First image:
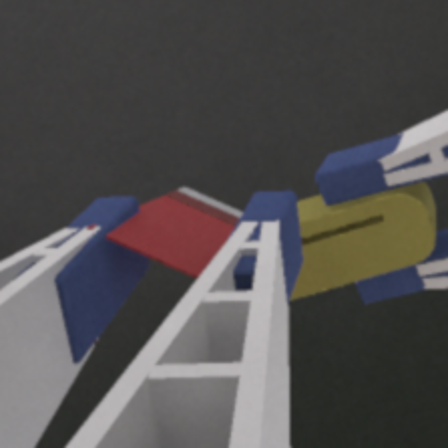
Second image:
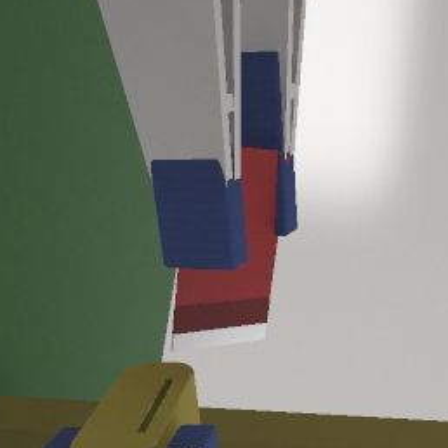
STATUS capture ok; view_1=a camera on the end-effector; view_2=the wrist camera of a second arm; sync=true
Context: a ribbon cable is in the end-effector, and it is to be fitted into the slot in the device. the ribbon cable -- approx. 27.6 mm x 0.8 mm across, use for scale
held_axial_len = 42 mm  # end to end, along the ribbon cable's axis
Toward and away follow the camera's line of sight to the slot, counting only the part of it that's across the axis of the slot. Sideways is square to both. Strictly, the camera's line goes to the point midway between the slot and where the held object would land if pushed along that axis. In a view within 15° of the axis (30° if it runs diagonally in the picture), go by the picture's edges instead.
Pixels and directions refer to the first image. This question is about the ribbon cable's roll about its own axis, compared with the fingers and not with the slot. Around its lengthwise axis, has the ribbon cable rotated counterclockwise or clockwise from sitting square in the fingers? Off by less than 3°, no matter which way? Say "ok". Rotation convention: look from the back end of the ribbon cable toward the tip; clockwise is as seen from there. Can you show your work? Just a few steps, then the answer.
Across its tip, its midline runs from (185, 189) to (299, 239)
Square in the fingers, that would run from (183, 214) to (302, 213)
So it's rolled about 25° clockwise
Answer: Clockwise
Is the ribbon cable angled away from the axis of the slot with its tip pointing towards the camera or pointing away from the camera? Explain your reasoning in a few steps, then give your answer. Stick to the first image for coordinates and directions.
Tip at (242, 214)
30 mm back along its center line: (187, 245)
If it were straight, that would be at (208, 273)
The difference has a component of 15.3 px towards the camera
At about 4.86 px/mm, that's 15.3 / 4.86 = 3.1 mm
Its back end leans asin(3.1 / 30) = 6° that way, so its tip points away from the camera
Answer: Away
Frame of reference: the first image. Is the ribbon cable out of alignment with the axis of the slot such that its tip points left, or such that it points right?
Right
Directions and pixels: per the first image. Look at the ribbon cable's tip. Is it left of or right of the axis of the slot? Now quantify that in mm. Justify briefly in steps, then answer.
Tip at (242, 214), slot at (323, 236)
Gap along the axis ≈ 8.3 mm
Pushed straight in, it lands at (250, 200)
Its miss has a component of 81.4 px left
Scale that way ≈ 4.49 px/mm
Offset = 81.4 / 4.49 = 18.1 mm
Answer: 18.1 mm left
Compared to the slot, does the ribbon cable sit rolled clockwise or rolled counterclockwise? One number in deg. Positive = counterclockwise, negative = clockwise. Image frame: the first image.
-39
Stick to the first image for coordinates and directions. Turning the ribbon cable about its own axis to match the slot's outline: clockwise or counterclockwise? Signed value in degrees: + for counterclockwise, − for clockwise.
39
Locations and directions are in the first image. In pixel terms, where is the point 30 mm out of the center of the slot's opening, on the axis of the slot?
(304, 294)
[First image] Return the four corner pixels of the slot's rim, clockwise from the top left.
(263, 250), (381, 215), (384, 221), (266, 256)
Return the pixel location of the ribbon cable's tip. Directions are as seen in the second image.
(220, 345)
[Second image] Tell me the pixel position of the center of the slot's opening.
(156, 402)
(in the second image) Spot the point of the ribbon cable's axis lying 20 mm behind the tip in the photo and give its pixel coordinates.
(230, 255)
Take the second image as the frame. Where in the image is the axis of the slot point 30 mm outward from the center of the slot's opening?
(134, 263)
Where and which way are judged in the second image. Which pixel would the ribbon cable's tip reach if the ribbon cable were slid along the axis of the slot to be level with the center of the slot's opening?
(224, 379)
